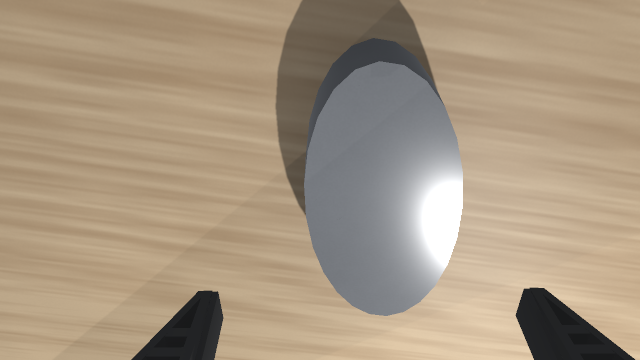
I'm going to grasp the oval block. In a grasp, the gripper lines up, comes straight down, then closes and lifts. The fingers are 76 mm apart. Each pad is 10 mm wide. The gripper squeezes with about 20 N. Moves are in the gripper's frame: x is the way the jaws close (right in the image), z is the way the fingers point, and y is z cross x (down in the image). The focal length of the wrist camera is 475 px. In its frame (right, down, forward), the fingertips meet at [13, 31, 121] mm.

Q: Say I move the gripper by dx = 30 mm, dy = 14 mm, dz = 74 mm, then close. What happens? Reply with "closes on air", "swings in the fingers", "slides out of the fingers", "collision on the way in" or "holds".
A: collision on the way in

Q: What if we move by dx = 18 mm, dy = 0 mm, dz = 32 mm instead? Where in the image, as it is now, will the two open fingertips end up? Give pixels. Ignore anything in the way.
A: [298, 224] and [544, 221]

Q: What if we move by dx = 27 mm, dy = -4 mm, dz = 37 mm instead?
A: [324, 204] and [566, 201]

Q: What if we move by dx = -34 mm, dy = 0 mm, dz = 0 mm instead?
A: [88, 305] and [383, 302]

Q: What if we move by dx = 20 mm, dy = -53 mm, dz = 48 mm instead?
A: [296, 38] and [573, 33]
